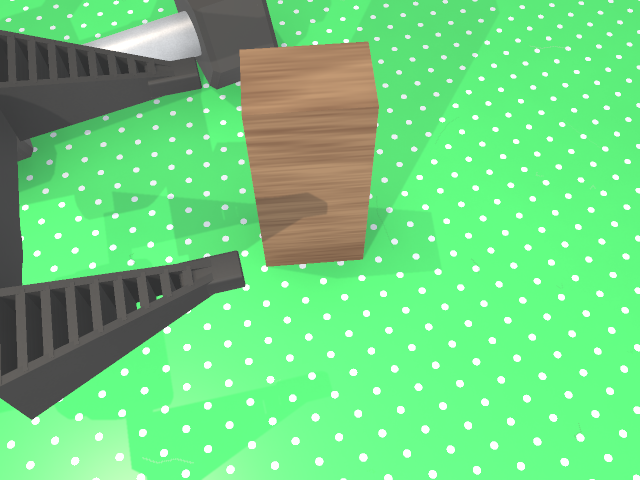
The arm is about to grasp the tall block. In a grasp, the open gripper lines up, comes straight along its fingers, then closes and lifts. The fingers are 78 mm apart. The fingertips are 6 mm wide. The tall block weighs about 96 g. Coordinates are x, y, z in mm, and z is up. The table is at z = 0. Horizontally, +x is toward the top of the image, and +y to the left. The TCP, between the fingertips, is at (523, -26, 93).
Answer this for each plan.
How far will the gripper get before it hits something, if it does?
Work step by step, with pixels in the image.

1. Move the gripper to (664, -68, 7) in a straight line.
Path of the gripper's tip: (218, 161) to (330, 51)
Height above the table: 93 mm to 7 mm
After 55 mm, a finger hits the tall block at (286, 192).
Answer: About 55 mm
